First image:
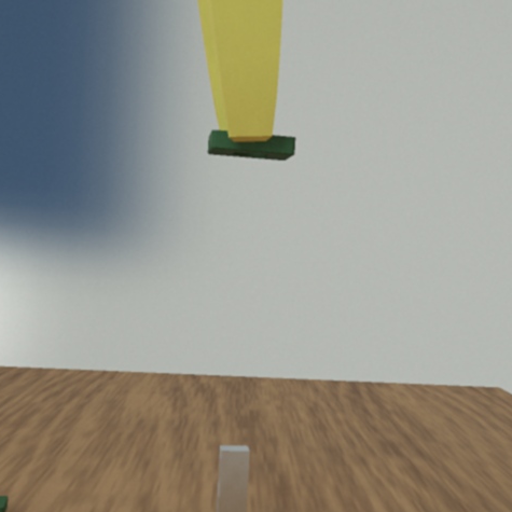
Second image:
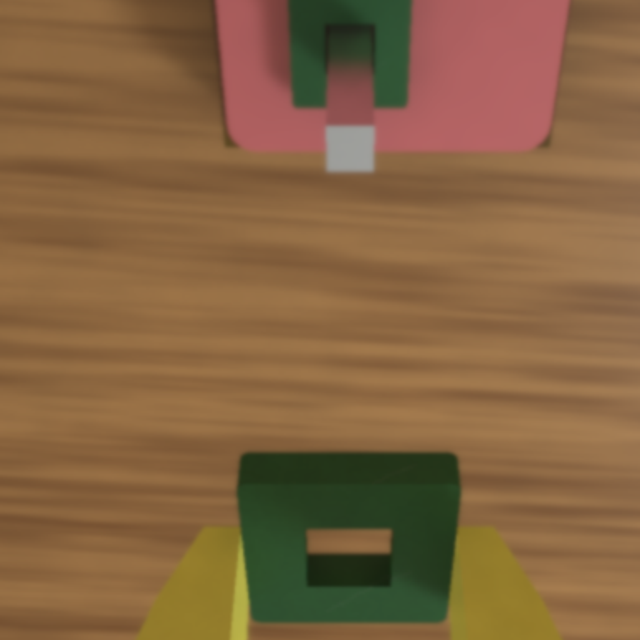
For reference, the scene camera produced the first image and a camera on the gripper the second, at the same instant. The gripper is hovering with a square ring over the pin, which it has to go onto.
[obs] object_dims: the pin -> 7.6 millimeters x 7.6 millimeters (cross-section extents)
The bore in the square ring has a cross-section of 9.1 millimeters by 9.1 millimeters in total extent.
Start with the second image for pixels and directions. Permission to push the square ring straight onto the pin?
Yes. It's lined up and straight, so slide it straight on.
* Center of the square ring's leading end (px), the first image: (250, 154)
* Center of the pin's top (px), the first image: (234, 448)
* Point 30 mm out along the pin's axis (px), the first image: (240, 340)
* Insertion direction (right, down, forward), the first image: [-0.06, 1.00, 0.04]
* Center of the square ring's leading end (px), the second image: (348, 525)
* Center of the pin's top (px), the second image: (350, 148)
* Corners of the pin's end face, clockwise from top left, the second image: (325, 125), (374, 125), (373, 171), (326, 171)
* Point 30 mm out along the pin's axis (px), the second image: (350, 255)
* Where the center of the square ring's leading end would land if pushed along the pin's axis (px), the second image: (348, 150)
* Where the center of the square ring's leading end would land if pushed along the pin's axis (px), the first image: (233, 448)
